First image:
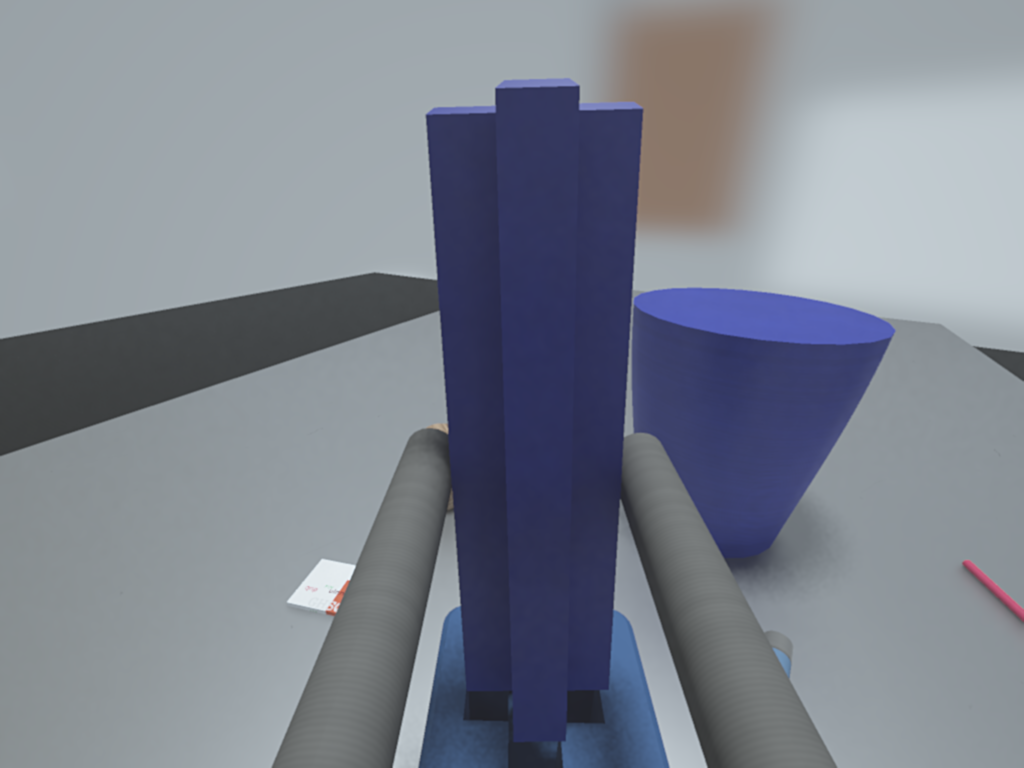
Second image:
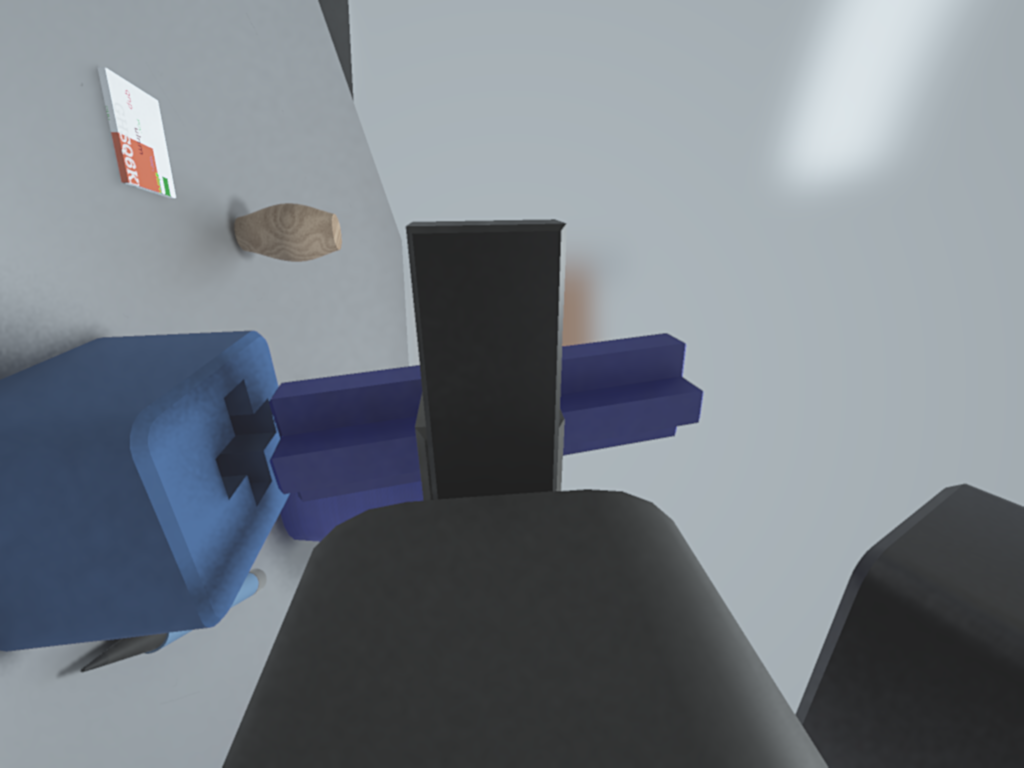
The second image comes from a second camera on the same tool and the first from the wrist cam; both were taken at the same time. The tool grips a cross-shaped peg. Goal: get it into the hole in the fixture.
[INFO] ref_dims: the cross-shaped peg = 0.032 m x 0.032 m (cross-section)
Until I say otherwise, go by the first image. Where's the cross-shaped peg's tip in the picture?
(536, 672)
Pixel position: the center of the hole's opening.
(533, 695)
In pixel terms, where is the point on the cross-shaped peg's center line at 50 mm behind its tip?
(535, 486)
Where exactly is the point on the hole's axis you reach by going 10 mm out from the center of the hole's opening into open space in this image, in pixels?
(534, 668)
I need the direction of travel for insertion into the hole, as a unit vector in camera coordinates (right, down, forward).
[-0.02, 0.92, 0.39]
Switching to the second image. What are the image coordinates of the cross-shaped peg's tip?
(287, 443)
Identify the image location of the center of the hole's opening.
(250, 443)
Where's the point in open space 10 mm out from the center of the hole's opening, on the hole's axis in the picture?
(288, 440)
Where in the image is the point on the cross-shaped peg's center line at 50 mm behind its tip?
(468, 416)
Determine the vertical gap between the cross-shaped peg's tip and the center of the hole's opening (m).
0.0100 m
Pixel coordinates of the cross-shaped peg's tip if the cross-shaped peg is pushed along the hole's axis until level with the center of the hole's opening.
(249, 446)
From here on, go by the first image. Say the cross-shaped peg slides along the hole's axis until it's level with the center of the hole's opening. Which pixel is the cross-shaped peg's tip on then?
(534, 699)
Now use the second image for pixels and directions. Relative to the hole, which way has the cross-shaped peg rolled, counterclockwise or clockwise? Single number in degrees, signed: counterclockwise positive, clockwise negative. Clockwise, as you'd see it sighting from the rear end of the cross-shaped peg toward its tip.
0
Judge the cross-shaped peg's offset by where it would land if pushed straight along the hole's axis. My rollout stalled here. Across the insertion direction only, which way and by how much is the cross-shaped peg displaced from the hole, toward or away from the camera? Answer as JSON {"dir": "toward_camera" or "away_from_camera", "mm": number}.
{"dir": "toward_camera", "mm": 0.7}
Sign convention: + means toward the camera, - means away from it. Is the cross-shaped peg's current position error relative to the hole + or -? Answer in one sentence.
The error is +.
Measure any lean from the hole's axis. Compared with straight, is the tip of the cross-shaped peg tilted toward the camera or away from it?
The tip is tilted 3° toward the camera.
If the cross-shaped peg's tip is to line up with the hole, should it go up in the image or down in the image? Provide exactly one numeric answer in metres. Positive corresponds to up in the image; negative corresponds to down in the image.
0.0008
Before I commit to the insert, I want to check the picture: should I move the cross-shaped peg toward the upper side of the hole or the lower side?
Move it toward the upper side in the picture.
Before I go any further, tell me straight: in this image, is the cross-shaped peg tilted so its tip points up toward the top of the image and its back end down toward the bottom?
No
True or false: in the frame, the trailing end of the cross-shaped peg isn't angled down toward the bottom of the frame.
True
